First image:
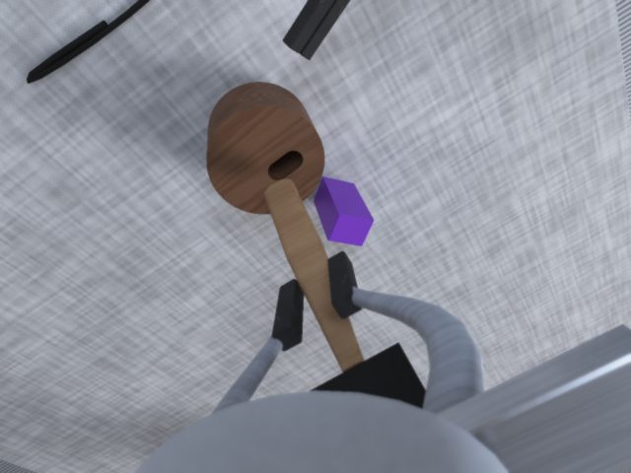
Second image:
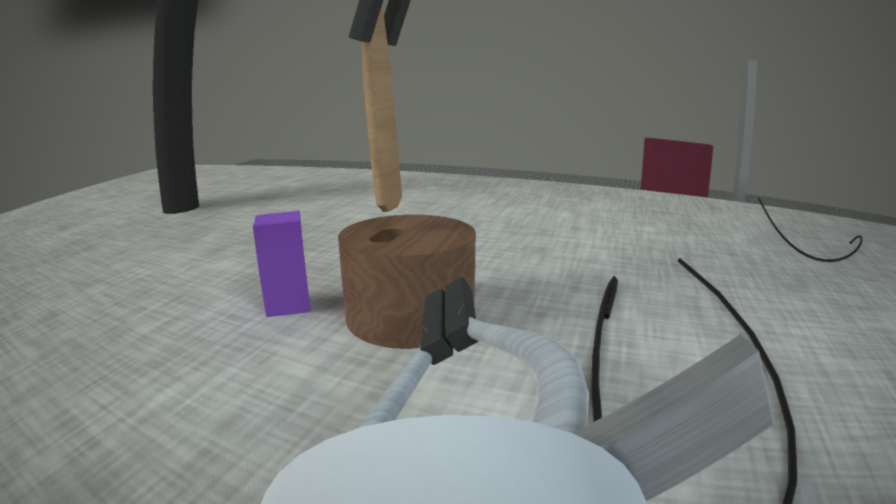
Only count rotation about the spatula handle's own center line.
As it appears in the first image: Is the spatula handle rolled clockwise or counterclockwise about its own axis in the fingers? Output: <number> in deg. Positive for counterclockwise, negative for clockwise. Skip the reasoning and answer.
-4
